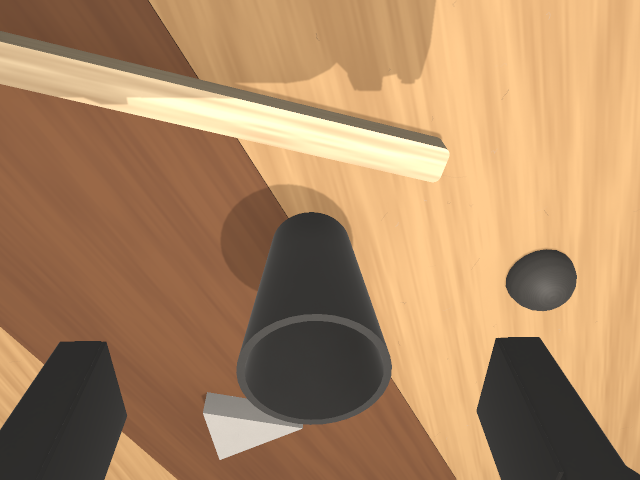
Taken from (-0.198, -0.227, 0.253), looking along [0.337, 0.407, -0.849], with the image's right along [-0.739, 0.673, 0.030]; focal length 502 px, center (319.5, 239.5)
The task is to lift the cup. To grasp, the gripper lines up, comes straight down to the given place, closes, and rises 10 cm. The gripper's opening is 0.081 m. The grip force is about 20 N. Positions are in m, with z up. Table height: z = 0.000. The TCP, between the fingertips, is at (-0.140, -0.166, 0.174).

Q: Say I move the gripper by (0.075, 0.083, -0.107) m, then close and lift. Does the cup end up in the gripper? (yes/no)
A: no

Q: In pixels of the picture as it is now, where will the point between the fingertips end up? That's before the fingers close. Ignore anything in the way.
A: (308, 374)

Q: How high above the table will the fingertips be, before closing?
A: 0.068 m

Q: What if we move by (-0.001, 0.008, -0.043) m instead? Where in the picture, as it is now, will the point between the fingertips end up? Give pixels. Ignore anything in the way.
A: (324, 281)

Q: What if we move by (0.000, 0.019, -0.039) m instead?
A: (346, 310)

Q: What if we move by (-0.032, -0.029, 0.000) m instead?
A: (325, 204)

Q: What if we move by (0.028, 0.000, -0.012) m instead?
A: (225, 395)

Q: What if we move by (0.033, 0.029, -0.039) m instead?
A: (289, 383)

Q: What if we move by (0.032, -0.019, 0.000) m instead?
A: (143, 403)

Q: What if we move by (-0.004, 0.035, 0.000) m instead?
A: (412, 442)

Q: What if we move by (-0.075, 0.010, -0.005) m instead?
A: (634, 187)
